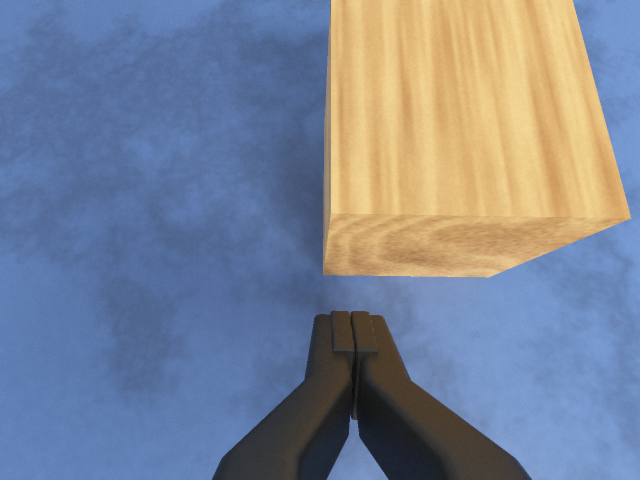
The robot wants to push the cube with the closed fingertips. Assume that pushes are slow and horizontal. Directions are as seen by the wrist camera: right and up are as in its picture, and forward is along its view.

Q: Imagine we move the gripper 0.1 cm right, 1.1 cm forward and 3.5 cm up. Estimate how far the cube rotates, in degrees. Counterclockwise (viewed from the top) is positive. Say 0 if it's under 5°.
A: -16

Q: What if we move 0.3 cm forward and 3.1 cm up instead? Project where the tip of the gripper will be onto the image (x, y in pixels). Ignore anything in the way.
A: [347, 236]

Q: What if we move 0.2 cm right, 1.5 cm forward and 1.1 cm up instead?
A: [349, 298]

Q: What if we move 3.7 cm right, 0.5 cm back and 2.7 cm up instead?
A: [483, 250]
